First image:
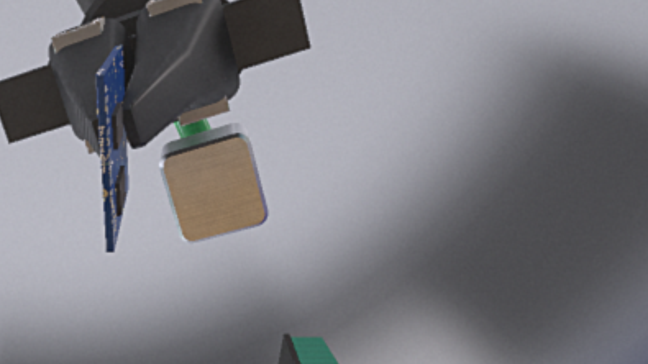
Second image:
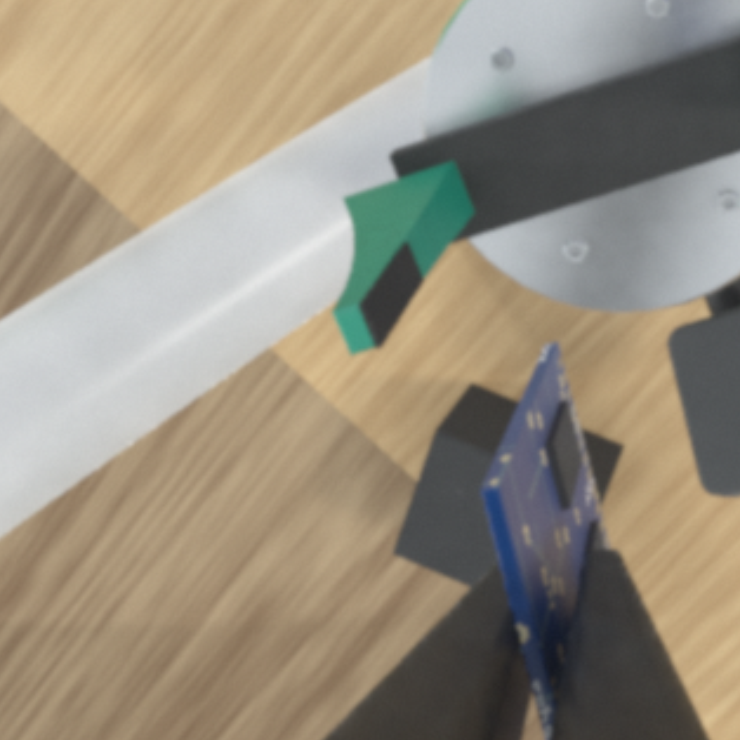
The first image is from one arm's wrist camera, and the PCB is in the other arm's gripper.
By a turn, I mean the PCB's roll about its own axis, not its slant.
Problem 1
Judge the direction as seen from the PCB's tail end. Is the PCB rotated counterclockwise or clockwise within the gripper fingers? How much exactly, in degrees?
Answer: counterclockwise, 14°
